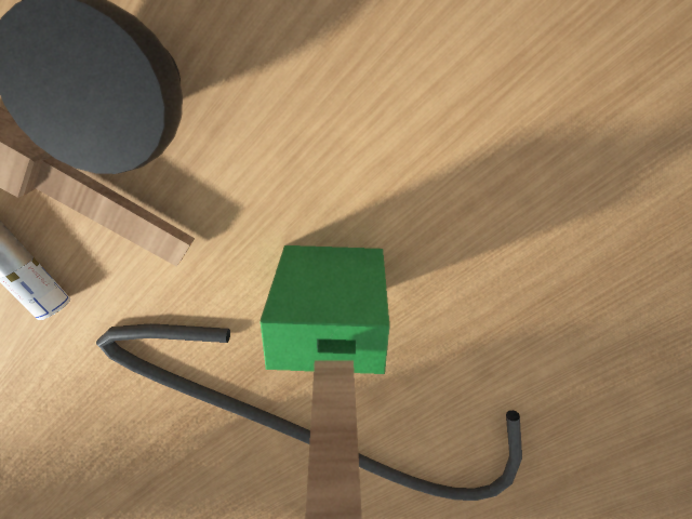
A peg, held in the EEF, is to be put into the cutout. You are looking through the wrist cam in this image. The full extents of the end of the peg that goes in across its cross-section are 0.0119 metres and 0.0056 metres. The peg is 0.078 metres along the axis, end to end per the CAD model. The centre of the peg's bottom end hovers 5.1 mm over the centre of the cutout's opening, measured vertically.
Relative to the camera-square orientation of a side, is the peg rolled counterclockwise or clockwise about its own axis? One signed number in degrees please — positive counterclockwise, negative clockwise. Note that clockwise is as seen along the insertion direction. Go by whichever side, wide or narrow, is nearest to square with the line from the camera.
1

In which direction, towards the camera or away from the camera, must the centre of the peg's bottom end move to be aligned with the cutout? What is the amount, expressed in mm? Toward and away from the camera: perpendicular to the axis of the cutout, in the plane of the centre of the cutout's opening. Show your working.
Leading end at (334, 367), cutout at (336, 346)
Gap along the axis ≈ 5.1 mm
Pushed straight in, it lands at (334, 355)
Its miss has a component of 8.6 px away from the camera
Scale that way ≈ 2.3 px/mm
Offset = 8.6 / 2.3 = 3.7 mm
Answer: Towards, 3.7 mm

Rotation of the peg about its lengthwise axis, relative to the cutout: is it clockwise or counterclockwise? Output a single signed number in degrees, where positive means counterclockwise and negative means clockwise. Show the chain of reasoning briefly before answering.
Across its leading end, its midline runs from (314, 367) to (353, 366)
Matched to the cutout, that would run from (314, 367) to (353, 367)
So it's rolled about 1° counterclockwise
Answer: 1

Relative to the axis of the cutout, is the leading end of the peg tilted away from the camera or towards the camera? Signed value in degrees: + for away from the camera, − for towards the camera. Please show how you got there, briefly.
If it were straight, the peg would be seen about 47° from end-on
It's seen about 47° from end-on
Its tail end leans 47 - 47 = 0°
Answer: 0

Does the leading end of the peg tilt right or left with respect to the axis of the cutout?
Left

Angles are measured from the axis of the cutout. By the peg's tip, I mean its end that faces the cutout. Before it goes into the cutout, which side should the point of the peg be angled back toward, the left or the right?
It should be angled back toward the right.

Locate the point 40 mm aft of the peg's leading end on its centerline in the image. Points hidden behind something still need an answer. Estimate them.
(333, 501)

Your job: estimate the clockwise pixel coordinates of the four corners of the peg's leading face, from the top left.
(314, 360), (353, 360), (353, 373), (315, 373)

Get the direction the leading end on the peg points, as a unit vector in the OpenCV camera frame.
[-0.02, -0.53, 0.85]
